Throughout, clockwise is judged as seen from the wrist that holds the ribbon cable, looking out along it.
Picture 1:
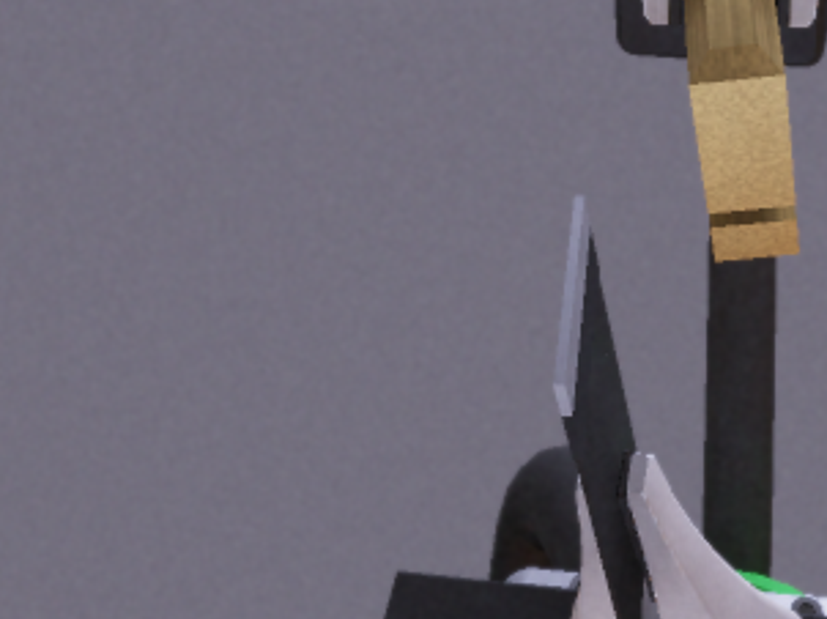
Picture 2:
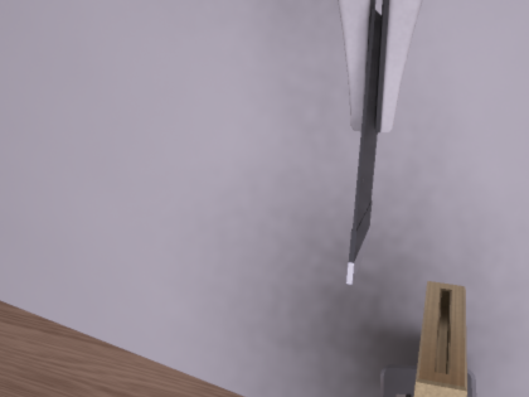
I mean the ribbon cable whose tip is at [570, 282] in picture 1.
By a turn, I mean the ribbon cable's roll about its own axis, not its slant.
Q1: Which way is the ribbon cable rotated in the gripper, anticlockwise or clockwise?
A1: clockwise
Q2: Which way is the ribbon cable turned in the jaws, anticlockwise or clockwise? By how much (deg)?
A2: clockwise, 8°
